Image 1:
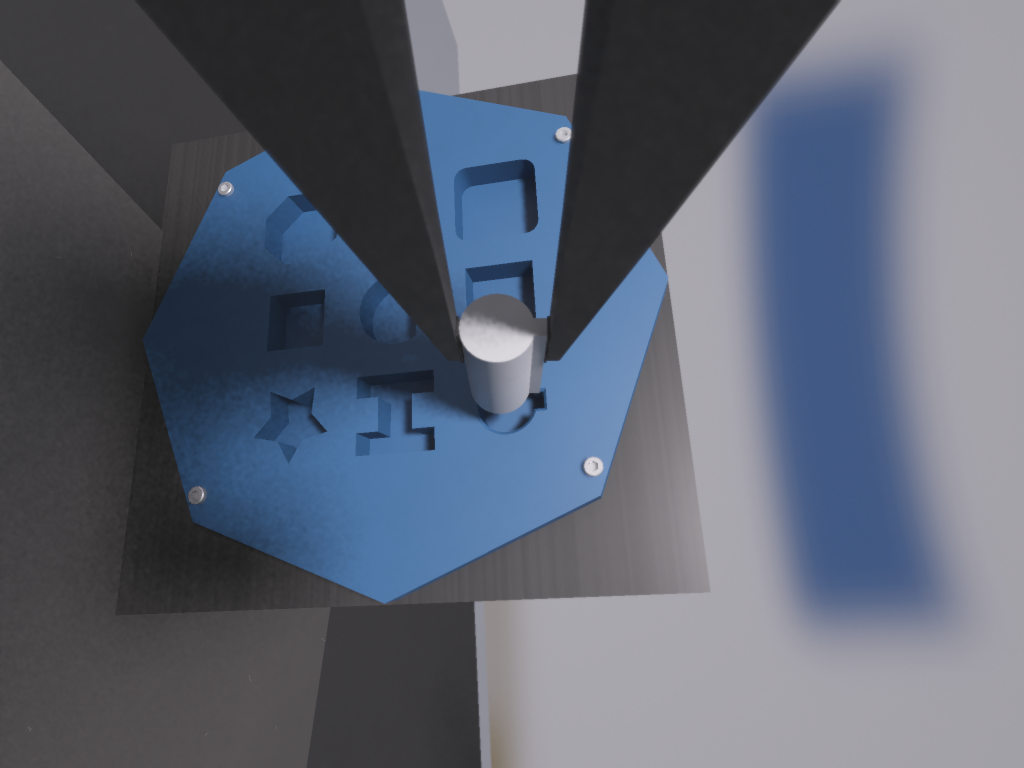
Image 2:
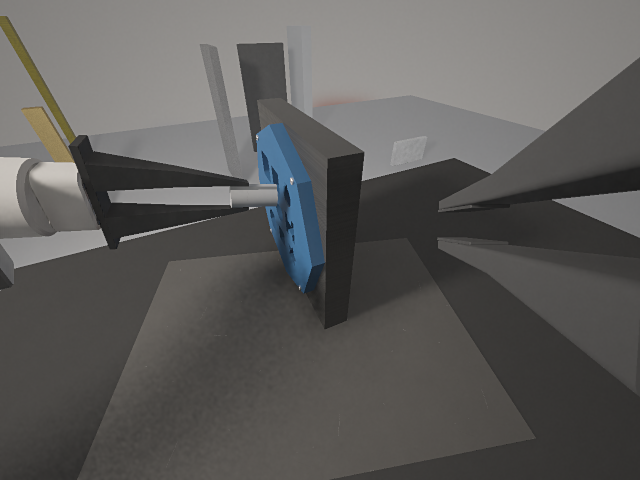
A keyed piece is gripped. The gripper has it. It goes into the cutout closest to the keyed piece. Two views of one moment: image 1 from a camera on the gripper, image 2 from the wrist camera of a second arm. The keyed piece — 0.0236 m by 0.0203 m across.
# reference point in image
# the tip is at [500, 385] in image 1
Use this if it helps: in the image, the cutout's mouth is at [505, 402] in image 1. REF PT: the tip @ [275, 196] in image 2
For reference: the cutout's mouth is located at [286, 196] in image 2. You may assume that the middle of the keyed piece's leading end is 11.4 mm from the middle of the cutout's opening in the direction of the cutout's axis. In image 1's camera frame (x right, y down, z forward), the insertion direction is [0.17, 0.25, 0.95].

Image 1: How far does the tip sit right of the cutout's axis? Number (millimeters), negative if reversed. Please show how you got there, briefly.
Tip at [500, 385], cutout at [505, 402]
Gap along the axis ≈ 11.4 mm
Pushed straight in, it lands at [506, 393]
Its miss has a component of 0.8 px right
Scale that way ≈ 2.73 px/mm
Offset = 0.8 / 2.73 = 0.3 mm
Answer: 0.3

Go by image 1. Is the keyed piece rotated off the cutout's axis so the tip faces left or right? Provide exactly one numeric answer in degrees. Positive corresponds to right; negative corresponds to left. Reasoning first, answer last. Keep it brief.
Tip at [500, 385]
30 mm back along its center line: [498, 350]
If it were straight, that would be at [480, 359]
The difference has a component of 16.9 px right
At about 3.35 px/mm, that's 16.9 / 3.35 = 5.0 mm
Its back end leans asin(5.0 / 30) = 10° that way, so its tip points left
Answer: -10

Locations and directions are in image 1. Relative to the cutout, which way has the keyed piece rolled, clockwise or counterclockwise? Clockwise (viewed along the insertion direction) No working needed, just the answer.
Clockwise

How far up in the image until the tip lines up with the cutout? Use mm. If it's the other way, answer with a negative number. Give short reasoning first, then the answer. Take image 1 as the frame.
Tip at [500, 385], cutout at [505, 402]
Gap along the axis ≈ 11.4 mm
Pushed straight in, it lands at [506, 393]
Its miss has a component of 9.1 px up in the image
Scale that way ≈ 2.69 px/mm
Offset = 9.1 / 2.69 = 3.4 mm
Answer: -3.4

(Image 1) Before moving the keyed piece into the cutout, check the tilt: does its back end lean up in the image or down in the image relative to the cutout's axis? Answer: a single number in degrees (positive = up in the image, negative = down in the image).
5

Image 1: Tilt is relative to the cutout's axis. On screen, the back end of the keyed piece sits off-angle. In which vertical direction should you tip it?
Down
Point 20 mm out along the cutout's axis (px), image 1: [494, 388]
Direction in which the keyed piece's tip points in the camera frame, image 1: [0.00, 0.35, 0.94]
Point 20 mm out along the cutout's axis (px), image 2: [268, 200]
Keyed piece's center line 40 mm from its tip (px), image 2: [236, 197]
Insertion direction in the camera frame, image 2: [0.91, -0.26, 0.32]
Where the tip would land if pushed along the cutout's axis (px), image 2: [285, 194]
